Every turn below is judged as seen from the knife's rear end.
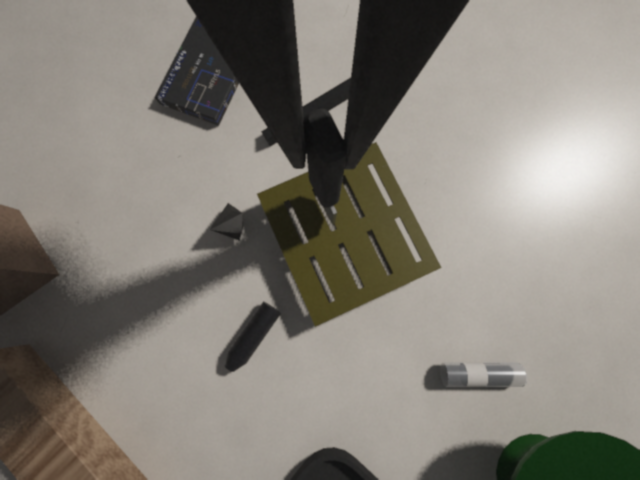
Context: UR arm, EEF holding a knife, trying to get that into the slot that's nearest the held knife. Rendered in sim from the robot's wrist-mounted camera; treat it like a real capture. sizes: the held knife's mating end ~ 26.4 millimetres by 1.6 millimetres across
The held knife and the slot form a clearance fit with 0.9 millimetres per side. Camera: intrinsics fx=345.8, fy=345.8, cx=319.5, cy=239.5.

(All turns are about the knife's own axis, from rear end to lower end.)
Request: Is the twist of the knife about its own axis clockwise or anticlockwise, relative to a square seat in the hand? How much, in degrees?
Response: Anticlockwise, 25°
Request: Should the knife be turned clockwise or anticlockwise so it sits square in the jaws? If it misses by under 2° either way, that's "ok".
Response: Clockwise
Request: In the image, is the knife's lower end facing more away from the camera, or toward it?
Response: Away
